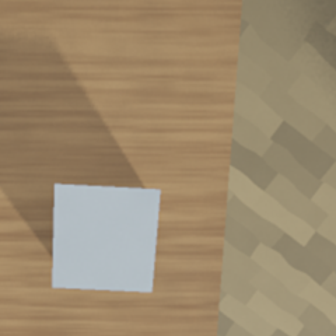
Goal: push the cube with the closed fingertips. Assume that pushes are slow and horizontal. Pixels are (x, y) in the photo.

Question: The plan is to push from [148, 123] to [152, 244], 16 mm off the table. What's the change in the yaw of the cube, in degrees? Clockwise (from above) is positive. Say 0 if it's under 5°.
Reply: 50
